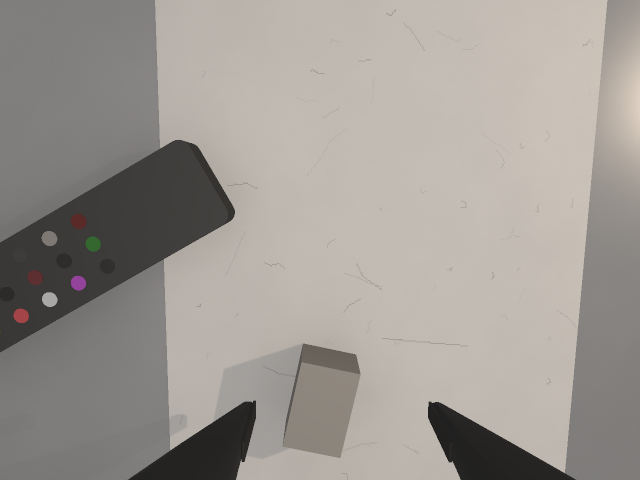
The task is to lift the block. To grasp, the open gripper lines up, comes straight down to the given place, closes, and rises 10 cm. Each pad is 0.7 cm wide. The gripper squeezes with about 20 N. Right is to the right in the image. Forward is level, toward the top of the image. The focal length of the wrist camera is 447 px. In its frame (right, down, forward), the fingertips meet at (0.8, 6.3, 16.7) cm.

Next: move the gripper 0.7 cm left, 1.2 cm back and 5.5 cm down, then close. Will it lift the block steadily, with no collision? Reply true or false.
true

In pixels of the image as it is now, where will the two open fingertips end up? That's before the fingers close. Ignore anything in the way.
(256, 375) and (385, 375)

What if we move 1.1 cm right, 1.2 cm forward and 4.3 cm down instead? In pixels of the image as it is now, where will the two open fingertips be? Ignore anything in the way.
(292, 337) and (429, 337)

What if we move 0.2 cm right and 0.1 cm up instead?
(259, 410) and (433, 411)

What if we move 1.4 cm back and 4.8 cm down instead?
(270, 384) and (402, 385)

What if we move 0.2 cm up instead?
(255, 411) and (429, 411)

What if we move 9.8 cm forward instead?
(251, 139) and (437, 141)

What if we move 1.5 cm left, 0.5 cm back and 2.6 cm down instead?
(230, 389) and (378, 390)
